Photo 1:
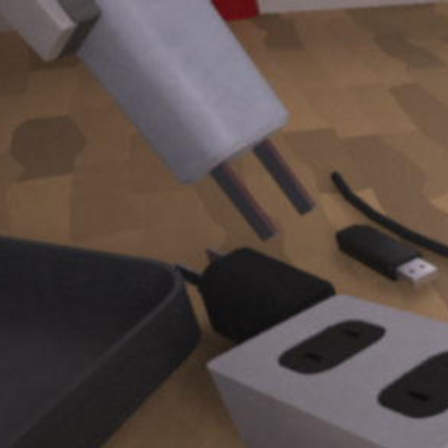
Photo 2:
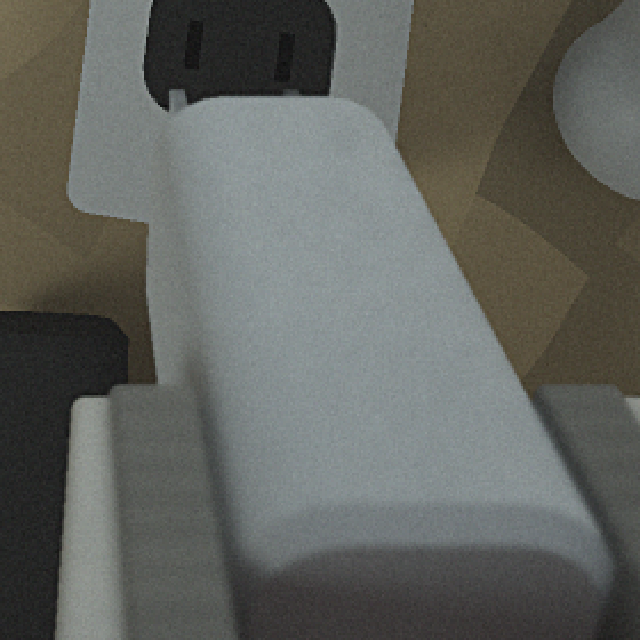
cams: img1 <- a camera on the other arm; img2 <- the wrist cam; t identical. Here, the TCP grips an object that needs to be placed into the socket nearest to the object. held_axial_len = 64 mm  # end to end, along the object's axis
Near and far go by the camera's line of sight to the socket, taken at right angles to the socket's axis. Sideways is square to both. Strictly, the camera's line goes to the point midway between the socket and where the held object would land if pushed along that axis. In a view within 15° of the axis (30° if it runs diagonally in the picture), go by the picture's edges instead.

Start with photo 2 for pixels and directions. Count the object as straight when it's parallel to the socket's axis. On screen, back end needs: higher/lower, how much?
Higher, 21°

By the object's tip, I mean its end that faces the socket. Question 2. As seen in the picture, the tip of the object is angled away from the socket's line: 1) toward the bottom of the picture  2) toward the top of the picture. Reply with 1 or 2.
2

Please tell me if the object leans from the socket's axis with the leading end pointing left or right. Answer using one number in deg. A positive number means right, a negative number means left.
-7

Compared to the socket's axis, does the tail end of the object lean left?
No
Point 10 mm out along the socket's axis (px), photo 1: [320, 311]
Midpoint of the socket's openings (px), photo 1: [332, 345]
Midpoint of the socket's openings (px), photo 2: [239, 51]
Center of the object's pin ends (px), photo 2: [232, 112]
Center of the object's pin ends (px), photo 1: [290, 224]
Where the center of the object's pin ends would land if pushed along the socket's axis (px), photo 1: [331, 339]
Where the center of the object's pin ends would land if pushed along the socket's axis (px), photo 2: [223, 68]

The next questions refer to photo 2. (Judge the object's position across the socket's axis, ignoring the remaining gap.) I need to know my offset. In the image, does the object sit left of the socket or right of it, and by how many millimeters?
Left of it, 2 mm

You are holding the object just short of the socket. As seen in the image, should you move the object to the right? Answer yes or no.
Yes
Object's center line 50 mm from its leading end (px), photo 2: [346, 493]
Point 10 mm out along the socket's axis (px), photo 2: [242, 61]

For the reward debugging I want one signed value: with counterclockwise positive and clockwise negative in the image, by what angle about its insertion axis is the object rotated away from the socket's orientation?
6°

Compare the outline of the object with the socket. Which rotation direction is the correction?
Clockwise

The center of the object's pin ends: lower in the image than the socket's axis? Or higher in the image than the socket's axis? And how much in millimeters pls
Lower, 2 mm

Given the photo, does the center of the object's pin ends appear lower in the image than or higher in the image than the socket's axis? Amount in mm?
Lower, 2 mm
